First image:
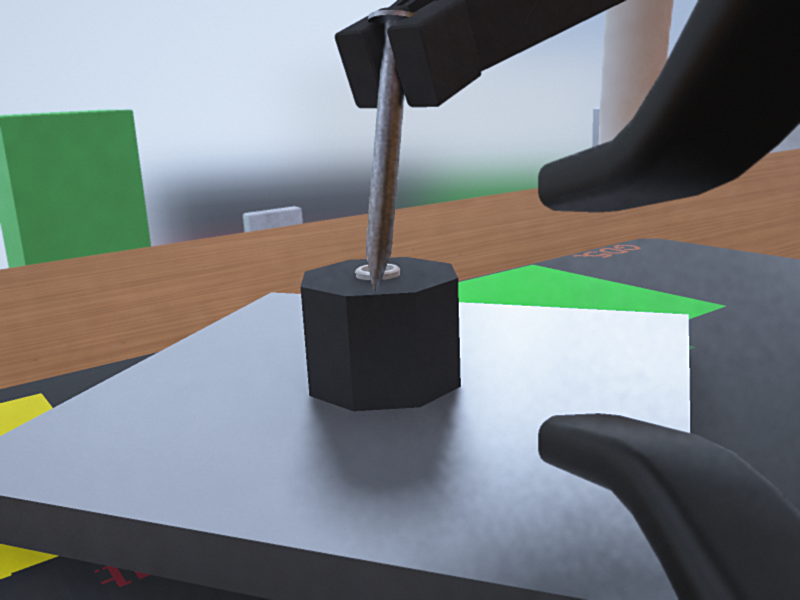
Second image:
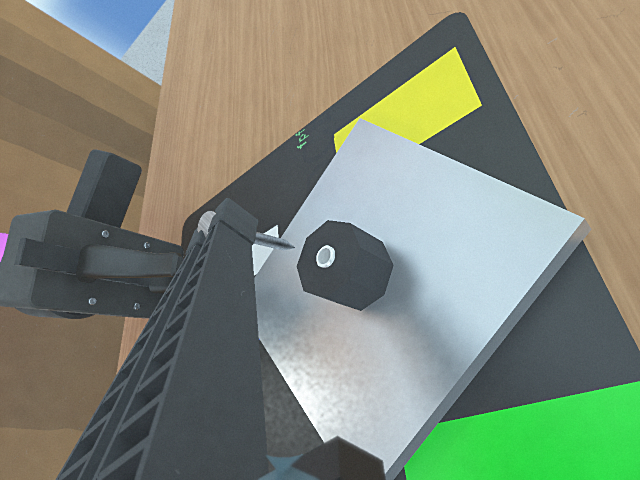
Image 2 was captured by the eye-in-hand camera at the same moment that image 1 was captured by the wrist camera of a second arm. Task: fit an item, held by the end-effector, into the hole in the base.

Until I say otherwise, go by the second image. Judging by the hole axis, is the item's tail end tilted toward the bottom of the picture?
yes
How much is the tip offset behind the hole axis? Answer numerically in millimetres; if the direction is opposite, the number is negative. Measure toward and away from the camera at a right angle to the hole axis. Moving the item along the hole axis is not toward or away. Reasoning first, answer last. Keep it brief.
The second image: tip at x=294, y=247, hole at x=324, y=256
The first image: tip at x=375, y=291, hole at x=377, y=268
Let g be the gap along the axis, d the offset away from the second image's camera, and s the offset downward in the second image
s ≈ 2.4 mm
In the second image it looks 16.2 mm out along the axis: 0.72 g + 0.69 d - 0.01 s = 16.2
In the first image it looks -5.0 mm out along the axis: 0.97 g - 0.23 d - 0.03 s = -5.0
Solving: g = 0.4 mm, d = 23.1 mm
=> 23.1
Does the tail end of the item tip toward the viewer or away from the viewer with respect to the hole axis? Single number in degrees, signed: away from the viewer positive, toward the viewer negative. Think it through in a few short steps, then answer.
Tip at x=294, y=247
50 mm back along its center line: x=223, y=229
If it were straight, that would be at x=215, y=212
The difference has a component of 11.8 px toward the viewer
At about 1.14 px/mm, that's 11.8 / 1.14 = 10.4 mm
Its tail end leans asin(10.4 / 50) = 12° that way, so its tip points away from the viewer
=> -12
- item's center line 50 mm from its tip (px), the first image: x=394, y=60
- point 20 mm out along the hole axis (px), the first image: x=373, y=188
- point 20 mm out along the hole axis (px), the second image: x=295, y=242
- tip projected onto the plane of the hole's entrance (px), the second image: x=294, y=247
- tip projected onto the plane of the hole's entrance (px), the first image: x=375, y=292
